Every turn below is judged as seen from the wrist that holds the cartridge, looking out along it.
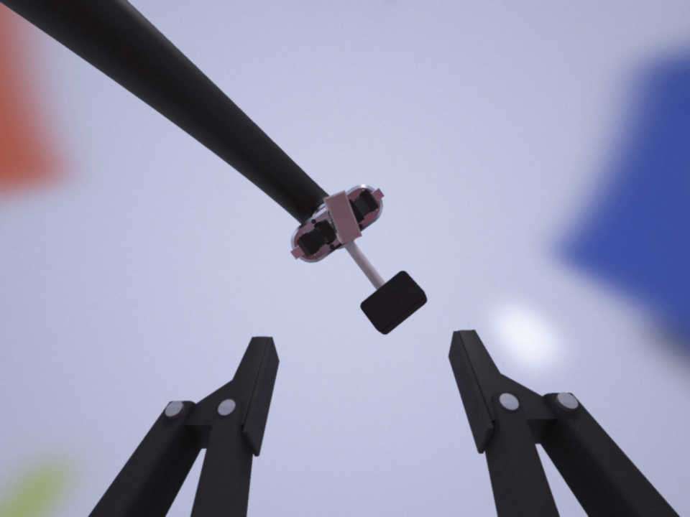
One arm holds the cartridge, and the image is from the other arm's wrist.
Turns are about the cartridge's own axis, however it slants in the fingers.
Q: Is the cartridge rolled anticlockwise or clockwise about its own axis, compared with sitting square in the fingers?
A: Anticlockwise
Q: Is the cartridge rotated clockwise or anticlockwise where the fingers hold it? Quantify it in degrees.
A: Anticlockwise, 14°
